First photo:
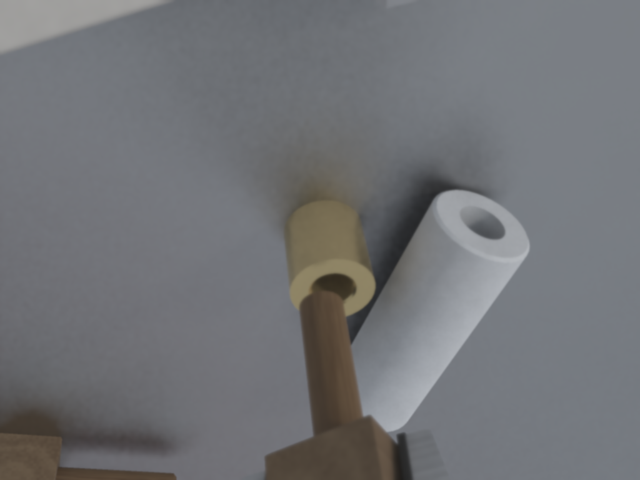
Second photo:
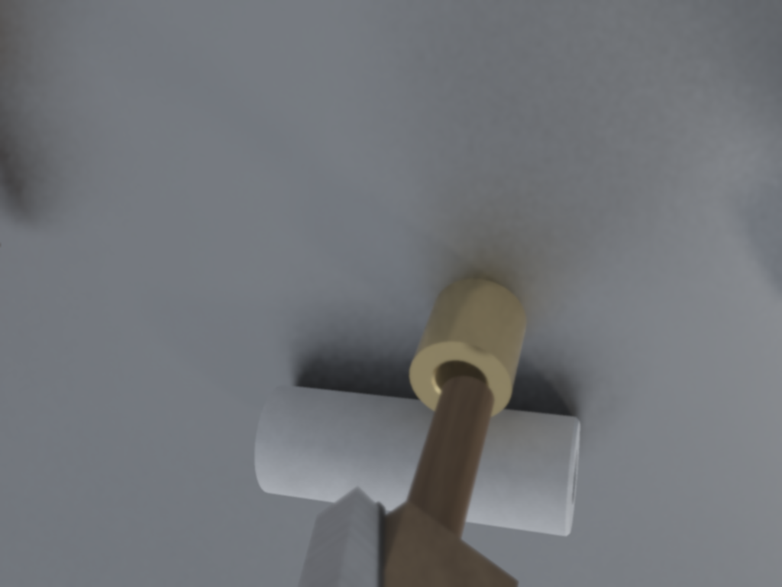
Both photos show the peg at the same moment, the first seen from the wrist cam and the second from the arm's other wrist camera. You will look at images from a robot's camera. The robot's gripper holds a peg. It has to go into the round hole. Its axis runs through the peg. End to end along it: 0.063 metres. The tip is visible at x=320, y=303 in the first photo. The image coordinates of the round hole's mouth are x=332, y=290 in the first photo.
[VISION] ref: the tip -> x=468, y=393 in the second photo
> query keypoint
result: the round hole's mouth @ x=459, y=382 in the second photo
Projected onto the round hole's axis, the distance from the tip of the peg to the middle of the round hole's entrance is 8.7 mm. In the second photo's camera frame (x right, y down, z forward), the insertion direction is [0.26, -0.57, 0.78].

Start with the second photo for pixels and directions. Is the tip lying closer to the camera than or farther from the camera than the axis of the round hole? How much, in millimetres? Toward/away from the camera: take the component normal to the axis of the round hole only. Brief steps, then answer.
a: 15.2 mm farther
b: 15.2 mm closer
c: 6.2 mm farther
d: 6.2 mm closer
The second photo: tip at x=468, y=393, round hole at x=459, y=382
The first photo: tip at x=320, y=303, round hole at x=332, y=290
Let g be the gap along the axis, d the offset away from the second photo's camera, and s the offset to the right in the second photo
s ≈ 2.2 mm
In the second photo it looks 1.4 mm out along the axis: 0.68 g + 0.73 d - 0.01 s = 1.4
In the first photo it looks -3.2 mm across the axis (right is positive): 0.75 d + 0.66 s = -3.2
Solving: g = 8.7 mm, d = -6.2 mm
Answer: d
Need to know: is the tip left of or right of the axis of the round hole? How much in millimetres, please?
2.2 mm right
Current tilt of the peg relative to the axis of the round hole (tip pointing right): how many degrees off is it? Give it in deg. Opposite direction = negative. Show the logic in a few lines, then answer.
Tip at x=468, y=393
30 mm back along its center line: x=434, y=515
If it were straight, that would be at x=434, y=515
The difference has a component of 0.0 px right
At about 6.17 px/mm, that's 0.0 / 6.17 = 0.0 mm
Its tail end leans asin(0.0 / 30) = 0° that way
Answer: 0
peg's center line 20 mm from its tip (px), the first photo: x=330, y=373
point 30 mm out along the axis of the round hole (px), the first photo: x=349, y=391
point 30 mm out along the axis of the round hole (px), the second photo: x=426, y=494
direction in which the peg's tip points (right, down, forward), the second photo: [0.26, -0.57, 0.78]
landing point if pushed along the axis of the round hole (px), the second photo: x=476, y=363
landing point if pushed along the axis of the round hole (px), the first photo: x=317, y=276
